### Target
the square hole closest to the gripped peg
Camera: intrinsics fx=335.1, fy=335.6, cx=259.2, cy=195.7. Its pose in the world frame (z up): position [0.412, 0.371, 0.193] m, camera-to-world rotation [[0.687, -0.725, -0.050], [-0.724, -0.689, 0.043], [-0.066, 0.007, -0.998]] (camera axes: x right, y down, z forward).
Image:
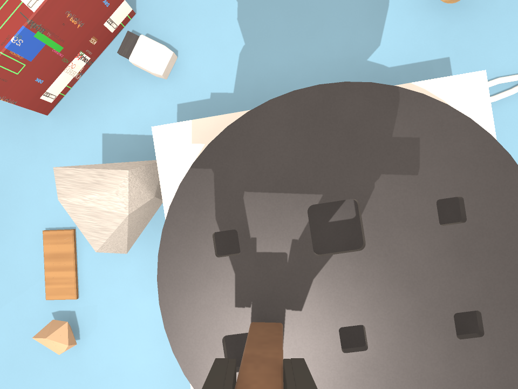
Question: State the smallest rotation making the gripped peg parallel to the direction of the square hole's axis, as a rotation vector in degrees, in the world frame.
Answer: [0, 0, 0]
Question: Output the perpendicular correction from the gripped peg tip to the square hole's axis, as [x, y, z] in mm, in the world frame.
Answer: [-11.2, 2.4, 0.0]
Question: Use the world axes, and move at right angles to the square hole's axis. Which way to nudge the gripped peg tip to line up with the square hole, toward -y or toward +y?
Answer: +y
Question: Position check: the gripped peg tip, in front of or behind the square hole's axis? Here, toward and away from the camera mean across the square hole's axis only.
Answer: in front
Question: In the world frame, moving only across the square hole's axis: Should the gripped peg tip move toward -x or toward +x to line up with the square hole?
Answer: -x
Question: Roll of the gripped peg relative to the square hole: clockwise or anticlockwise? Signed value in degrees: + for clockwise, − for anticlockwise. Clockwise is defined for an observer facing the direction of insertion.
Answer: 9
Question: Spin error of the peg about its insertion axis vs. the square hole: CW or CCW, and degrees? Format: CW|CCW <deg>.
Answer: CW 9
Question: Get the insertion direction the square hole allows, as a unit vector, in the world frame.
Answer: [0.00, 0.00, -1.00]
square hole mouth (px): [242, 352]
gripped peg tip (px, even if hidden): [266, 338]
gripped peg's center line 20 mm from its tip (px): [263, 364]
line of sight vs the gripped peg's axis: 23°
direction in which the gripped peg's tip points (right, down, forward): [0.07, -0.01, 1.00]
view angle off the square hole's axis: 26°
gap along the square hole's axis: 1.3 mm
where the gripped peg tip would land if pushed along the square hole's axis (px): [266, 336]
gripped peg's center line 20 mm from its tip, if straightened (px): [263, 364]
